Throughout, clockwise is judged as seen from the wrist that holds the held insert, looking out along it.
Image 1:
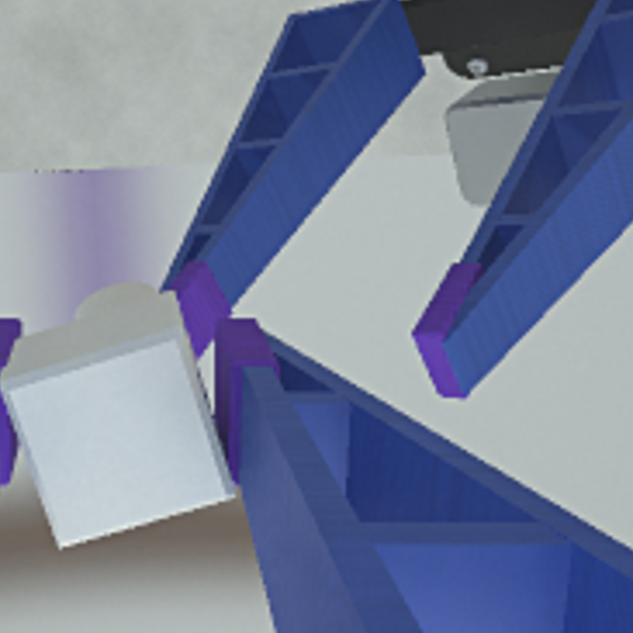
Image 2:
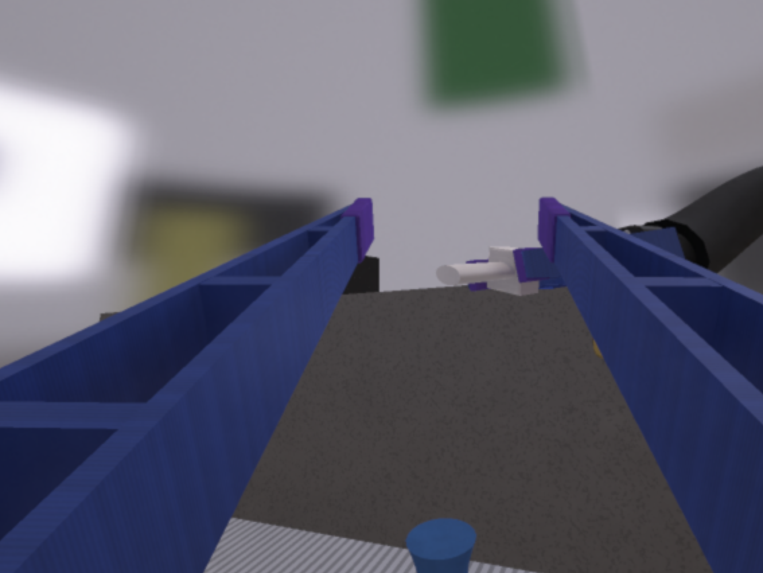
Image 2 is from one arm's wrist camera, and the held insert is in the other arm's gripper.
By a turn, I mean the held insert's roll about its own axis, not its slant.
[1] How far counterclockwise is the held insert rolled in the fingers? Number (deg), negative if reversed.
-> 18
